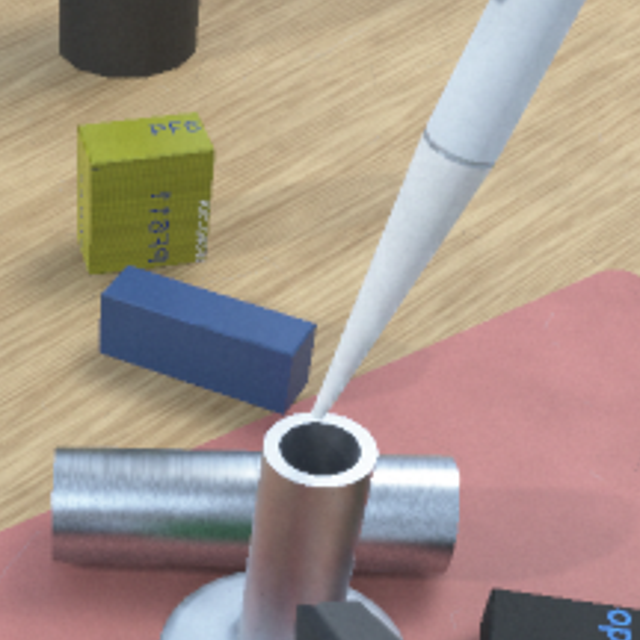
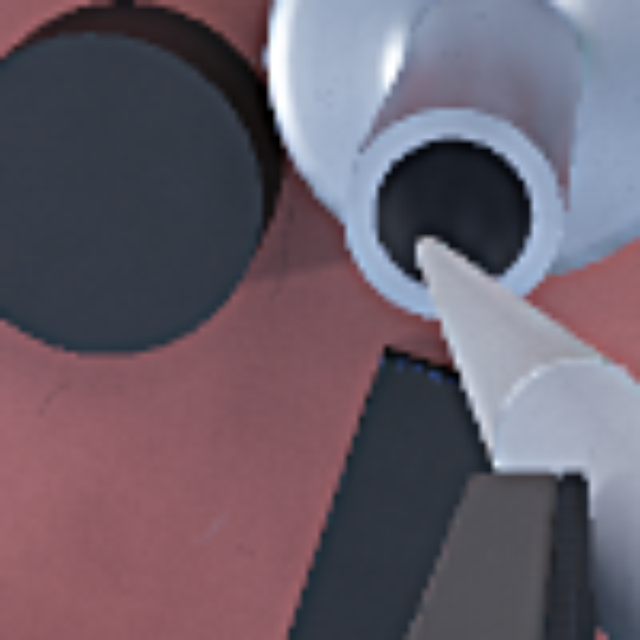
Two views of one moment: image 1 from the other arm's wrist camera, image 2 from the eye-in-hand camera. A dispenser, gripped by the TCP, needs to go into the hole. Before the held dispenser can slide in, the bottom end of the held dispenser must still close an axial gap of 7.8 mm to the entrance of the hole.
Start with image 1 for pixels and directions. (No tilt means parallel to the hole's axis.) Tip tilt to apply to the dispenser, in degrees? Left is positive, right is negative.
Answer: -16°
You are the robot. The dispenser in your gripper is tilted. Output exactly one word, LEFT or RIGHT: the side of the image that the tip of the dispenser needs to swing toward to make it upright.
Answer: RIGHT
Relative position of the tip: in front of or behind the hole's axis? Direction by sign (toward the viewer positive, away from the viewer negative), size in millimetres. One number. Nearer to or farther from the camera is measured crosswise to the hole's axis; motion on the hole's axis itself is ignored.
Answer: 0.9
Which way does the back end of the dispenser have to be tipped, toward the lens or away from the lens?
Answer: Toward the lens
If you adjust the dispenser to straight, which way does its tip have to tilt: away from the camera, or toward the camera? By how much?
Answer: Away from the camera, 6 degrees
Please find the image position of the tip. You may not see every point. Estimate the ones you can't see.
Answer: x=317, y=416
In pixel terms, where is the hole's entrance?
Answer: x=320, y=448
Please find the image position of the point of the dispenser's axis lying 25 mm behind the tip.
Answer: x=382, y=292
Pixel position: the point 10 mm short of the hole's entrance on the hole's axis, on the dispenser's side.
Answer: x=327, y=403
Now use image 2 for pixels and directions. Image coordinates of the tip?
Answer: x=427, y=249
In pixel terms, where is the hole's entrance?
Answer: x=452, y=215
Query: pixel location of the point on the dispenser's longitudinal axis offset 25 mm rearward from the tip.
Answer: x=491, y=331
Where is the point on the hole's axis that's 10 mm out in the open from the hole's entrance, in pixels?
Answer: x=442, y=250
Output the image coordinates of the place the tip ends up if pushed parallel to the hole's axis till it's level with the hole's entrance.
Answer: x=436, y=222
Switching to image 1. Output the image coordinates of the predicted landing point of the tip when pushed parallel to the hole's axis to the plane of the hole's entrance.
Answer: x=311, y=450
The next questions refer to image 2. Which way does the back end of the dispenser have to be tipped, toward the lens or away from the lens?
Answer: Away from the lens
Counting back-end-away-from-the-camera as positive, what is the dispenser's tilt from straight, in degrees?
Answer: -8 degrees
